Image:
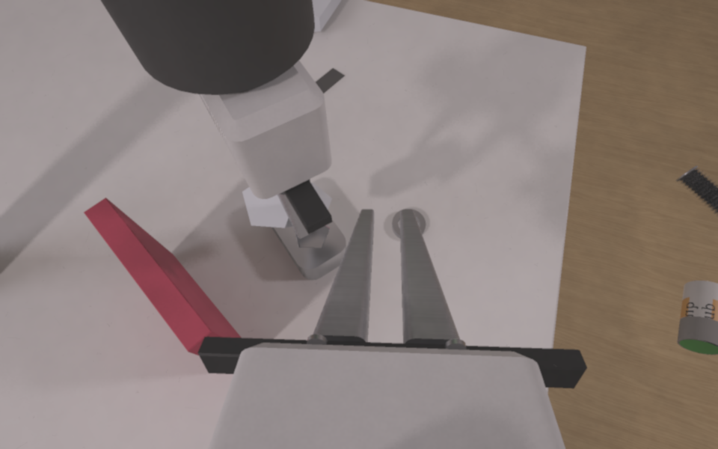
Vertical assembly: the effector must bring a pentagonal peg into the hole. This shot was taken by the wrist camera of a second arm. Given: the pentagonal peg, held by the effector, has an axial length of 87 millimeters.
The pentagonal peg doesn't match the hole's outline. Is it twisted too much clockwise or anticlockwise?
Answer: clockwise
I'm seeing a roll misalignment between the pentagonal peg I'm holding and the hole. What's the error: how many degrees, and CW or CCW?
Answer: 4° CW
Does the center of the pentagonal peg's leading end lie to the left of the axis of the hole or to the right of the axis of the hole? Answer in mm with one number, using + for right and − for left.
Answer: 6.6
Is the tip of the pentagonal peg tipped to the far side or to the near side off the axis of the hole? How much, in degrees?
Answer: 27 degrees to the far side
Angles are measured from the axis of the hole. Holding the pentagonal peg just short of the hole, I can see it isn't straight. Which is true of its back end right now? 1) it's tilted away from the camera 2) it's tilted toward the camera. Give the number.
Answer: 2
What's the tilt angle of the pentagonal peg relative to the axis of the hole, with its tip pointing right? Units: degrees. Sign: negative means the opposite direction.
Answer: 14
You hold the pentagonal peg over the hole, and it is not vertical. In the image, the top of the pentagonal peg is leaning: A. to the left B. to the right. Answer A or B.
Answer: A
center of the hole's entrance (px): (311, 233)
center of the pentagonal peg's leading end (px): (312, 203)
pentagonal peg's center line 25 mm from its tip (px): (303, 203)
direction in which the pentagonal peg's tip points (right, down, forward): [0.13, -0.07, 0.99]
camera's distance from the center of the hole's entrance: 31.4 cm
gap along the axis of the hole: 44.8 mm
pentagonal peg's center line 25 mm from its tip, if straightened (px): (308, 184)
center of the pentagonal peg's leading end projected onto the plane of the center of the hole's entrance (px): (319, 230)
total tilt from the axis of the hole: 30 degrees
